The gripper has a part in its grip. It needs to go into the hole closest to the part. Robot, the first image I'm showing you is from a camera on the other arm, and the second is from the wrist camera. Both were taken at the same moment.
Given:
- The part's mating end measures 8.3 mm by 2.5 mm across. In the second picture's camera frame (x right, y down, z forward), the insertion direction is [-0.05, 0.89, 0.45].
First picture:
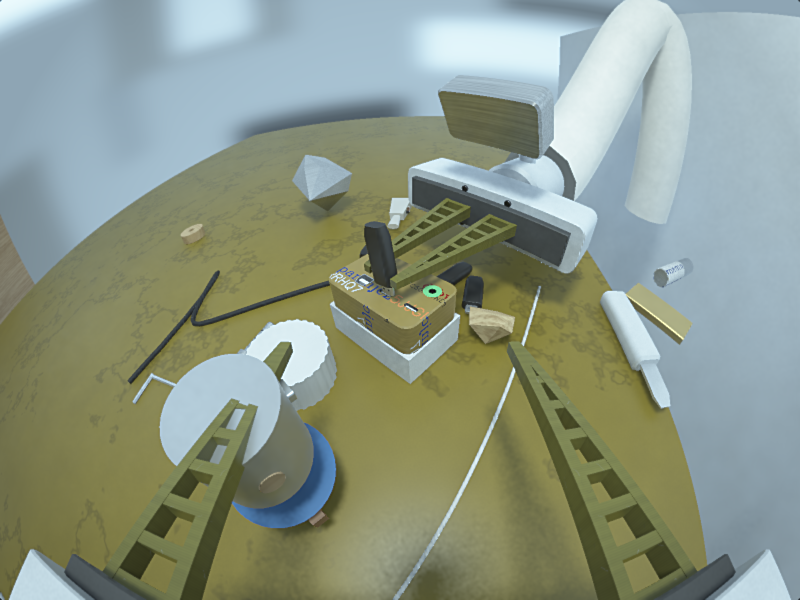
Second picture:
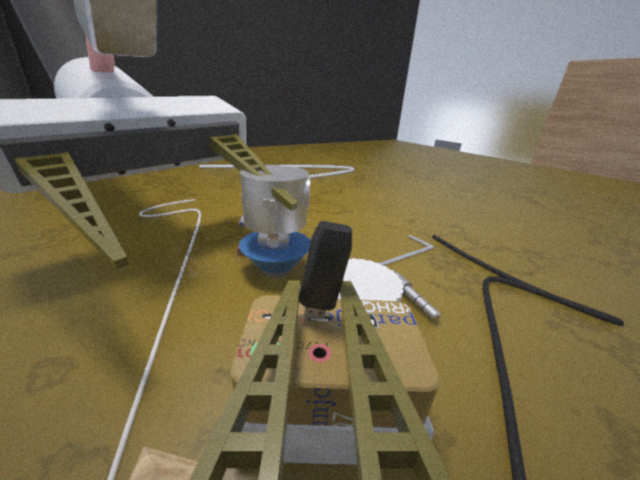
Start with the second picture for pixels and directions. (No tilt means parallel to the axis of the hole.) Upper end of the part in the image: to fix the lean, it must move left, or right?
left
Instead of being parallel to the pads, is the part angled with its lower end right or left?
left
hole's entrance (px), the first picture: (385, 292)
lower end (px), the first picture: (389, 293)
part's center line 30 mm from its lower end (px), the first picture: (378, 241)
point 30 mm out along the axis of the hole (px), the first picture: (380, 243)
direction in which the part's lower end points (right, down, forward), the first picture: [0.16, 0.82, 0.56]
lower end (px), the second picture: (313, 316)
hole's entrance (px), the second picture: (319, 318)
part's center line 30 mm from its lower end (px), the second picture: (329, 249)
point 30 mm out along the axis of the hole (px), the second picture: (324, 250)
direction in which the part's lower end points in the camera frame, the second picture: [-0.19, 0.88, 0.44]
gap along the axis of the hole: 0.7 mm
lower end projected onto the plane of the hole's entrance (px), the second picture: (313, 318)
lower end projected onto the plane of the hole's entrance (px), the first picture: (389, 294)
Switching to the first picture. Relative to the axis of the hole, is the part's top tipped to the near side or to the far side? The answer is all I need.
far side
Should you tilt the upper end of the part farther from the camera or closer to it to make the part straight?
closer
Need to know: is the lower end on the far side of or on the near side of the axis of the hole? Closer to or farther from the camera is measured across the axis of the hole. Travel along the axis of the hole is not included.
near side
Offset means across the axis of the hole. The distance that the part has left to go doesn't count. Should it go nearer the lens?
No
